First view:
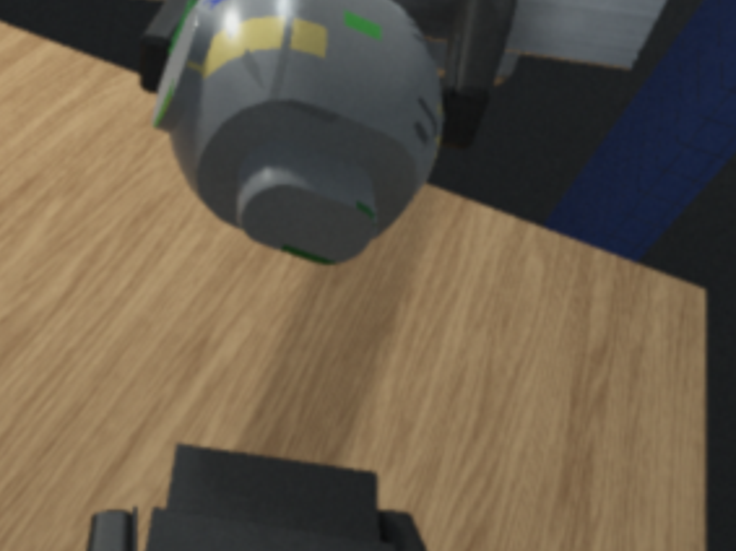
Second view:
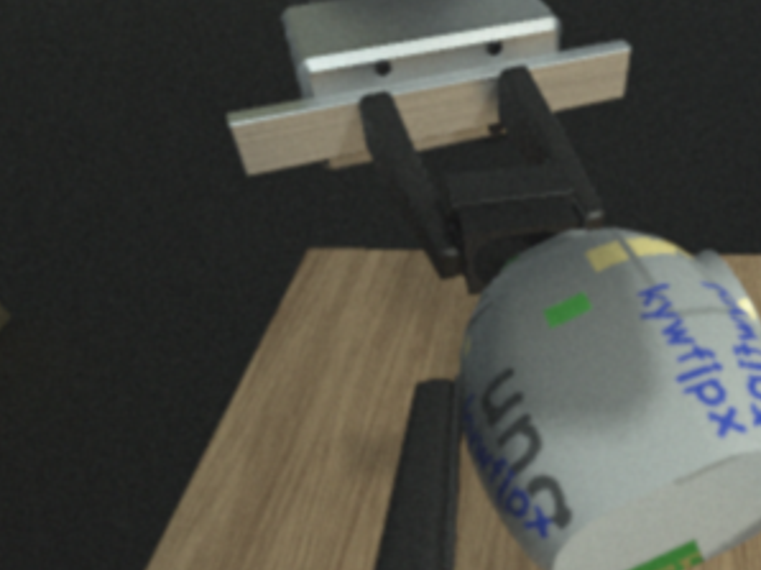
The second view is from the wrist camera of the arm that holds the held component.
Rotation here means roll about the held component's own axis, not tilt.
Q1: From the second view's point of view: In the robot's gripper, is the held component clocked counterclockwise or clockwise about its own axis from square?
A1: Counterclockwise
